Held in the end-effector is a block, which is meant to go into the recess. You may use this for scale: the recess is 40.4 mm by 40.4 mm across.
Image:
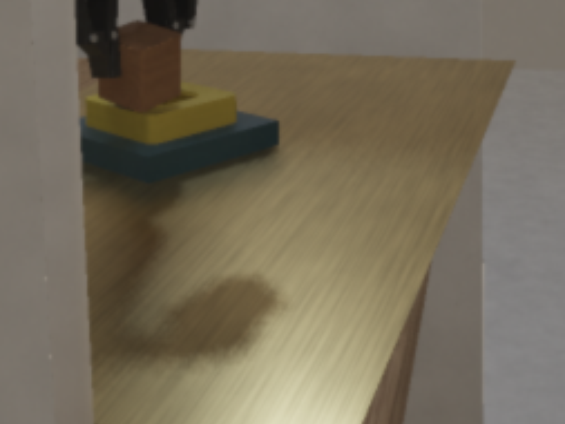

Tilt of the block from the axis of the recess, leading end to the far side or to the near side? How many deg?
far side, 10°
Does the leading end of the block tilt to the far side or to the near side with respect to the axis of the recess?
far side
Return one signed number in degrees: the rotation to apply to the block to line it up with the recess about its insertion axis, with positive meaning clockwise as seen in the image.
9
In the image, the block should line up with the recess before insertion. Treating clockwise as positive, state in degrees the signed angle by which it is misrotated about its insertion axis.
-9°
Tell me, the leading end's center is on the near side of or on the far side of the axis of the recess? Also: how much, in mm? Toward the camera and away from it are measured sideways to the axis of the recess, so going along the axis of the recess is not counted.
Can't tell exactly from this view: probably between 36.0 mm to the near side and 13.0 mm to the near side. I'd look again from closer, or from another side.
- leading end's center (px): [139, 95]
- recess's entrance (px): [151, 96]
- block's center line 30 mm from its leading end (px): [139, 46]
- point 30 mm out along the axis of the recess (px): [149, 46]
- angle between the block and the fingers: 17°
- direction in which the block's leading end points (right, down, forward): [-0.03, 0.95, 0.31]
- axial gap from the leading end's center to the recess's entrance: 5.5 mm
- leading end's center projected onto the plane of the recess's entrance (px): [139, 105]
